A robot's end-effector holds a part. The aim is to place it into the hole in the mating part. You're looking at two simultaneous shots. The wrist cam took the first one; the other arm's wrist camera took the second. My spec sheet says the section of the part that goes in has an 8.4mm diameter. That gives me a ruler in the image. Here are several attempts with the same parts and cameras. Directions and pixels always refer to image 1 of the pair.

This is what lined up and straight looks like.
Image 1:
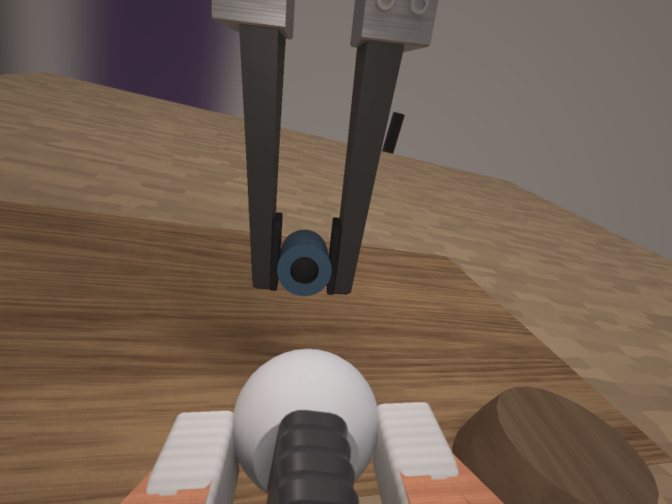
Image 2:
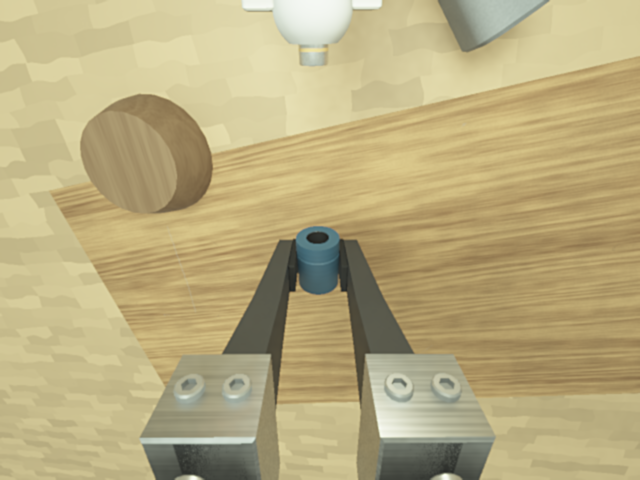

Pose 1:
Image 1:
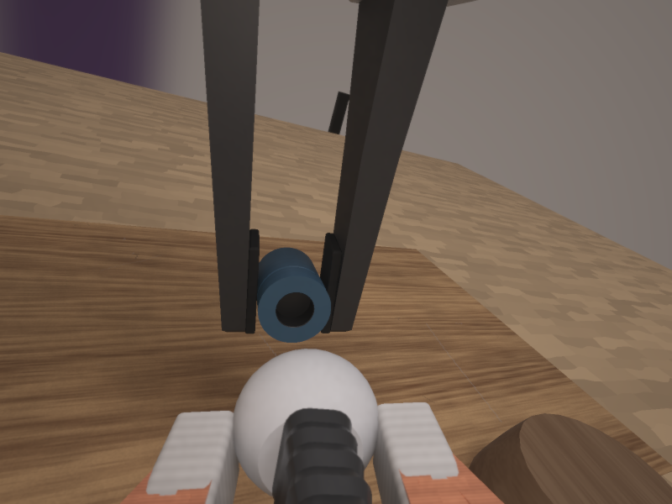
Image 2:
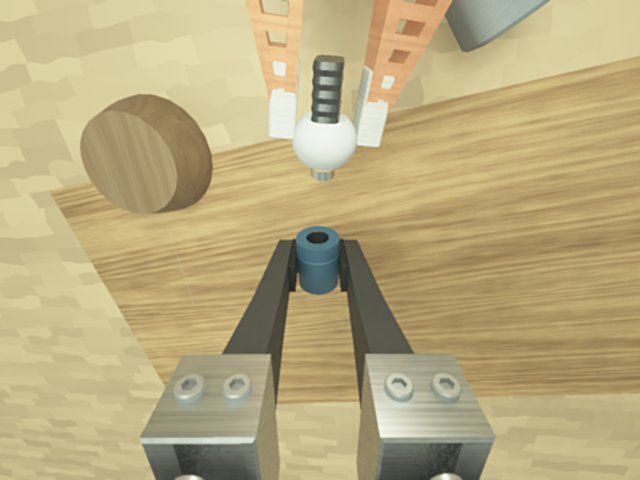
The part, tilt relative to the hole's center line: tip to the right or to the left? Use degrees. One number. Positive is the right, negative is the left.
3

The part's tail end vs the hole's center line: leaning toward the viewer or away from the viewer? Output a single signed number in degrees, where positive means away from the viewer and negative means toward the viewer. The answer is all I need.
-4
